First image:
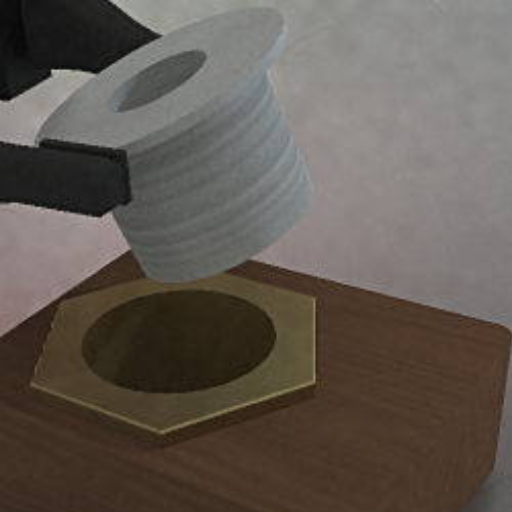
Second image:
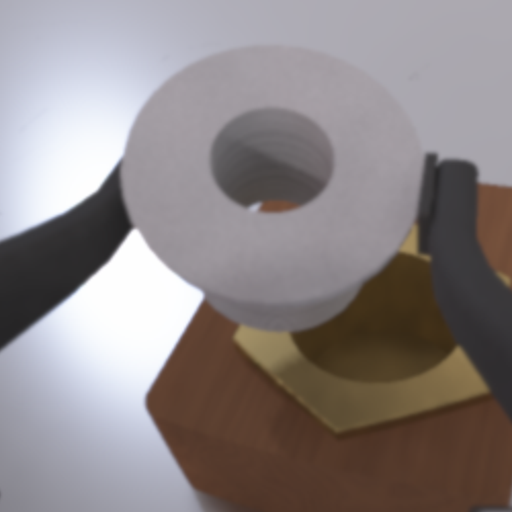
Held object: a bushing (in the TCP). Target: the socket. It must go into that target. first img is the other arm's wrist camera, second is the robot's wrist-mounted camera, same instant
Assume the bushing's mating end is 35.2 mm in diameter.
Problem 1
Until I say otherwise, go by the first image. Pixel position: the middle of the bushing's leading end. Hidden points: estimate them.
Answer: x=225, y=224
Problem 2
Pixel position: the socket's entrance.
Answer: x=178, y=338
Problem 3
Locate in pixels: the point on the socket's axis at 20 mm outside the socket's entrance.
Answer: x=169, y=238
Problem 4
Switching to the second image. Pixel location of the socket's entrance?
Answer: x=376, y=310
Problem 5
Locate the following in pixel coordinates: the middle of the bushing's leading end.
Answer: x=277, y=244
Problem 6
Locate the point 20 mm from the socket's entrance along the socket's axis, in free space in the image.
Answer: x=371, y=236
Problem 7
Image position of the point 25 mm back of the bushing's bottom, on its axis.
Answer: x=272, y=172
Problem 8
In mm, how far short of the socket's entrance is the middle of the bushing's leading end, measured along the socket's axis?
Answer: 14.4 mm
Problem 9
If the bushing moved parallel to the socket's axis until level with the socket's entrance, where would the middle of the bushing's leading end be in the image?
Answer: x=287, y=296
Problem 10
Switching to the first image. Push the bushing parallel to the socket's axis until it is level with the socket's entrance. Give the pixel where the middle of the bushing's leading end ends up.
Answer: x=229, y=293
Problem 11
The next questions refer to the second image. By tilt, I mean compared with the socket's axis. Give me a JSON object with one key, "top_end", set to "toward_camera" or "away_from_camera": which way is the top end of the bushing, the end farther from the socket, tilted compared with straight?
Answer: {"top_end": "toward_camera"}
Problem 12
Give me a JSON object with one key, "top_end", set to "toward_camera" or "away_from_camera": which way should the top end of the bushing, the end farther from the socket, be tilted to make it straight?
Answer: {"top_end": "away_from_camera"}
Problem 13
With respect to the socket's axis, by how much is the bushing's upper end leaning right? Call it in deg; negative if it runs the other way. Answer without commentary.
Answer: 4
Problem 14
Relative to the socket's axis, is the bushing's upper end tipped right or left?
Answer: Right
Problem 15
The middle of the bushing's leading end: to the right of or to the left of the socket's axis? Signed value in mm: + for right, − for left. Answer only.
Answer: -17.3
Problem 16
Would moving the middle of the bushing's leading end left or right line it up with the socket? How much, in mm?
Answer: Right, 17.3 mm
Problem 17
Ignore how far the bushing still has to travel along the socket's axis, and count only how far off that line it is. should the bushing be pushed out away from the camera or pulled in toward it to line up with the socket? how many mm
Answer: pulled in toward the camera, 6.3 mm
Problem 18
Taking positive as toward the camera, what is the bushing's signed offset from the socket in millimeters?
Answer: -6.3 mm
